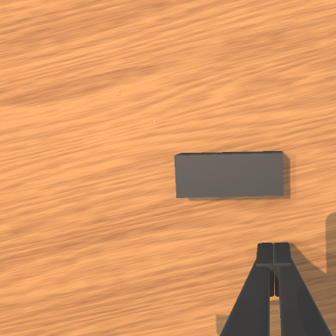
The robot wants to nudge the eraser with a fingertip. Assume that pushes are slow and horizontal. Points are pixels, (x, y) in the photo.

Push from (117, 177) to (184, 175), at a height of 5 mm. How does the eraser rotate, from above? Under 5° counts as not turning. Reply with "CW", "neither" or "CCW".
neither

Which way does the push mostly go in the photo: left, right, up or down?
right
